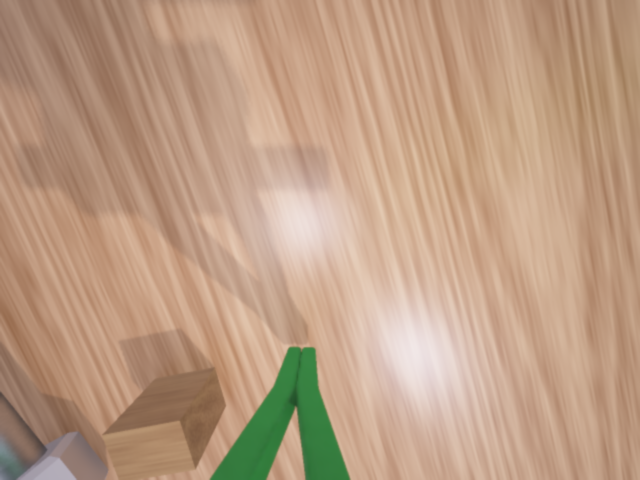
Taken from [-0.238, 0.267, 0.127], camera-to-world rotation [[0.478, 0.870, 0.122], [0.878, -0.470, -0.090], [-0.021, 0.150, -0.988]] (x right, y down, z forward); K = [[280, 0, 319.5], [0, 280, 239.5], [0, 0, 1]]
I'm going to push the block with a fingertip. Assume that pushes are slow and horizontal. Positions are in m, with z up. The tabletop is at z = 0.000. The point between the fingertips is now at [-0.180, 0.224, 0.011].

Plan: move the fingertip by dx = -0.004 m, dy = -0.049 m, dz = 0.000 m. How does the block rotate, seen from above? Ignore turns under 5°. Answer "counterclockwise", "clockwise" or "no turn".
no turn

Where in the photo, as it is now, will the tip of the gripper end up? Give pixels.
[204, 397]

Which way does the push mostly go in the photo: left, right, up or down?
left

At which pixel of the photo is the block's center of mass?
[172, 418]
